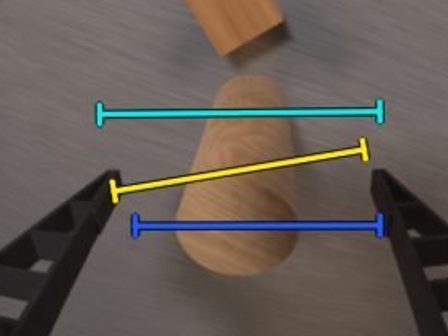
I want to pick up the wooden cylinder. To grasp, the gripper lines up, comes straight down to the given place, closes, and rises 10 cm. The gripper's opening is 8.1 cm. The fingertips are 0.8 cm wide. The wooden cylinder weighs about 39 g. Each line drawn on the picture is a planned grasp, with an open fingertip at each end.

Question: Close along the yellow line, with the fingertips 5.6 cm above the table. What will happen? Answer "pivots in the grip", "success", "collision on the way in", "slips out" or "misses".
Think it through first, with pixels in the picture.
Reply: Open fingertips: (114, 191) and (364, 149)
Way in: clear.
The fingers overlap it by 2.5 cm from their tips.
Width at the pads: 3.1 cm
Once gripped, the pads press on it head-on.
Weight: about 39 g
Center of mass: (245, 157), 0.3 cm horizontally from the middle of where it's gripped
The pads can hold that.
Answer: success
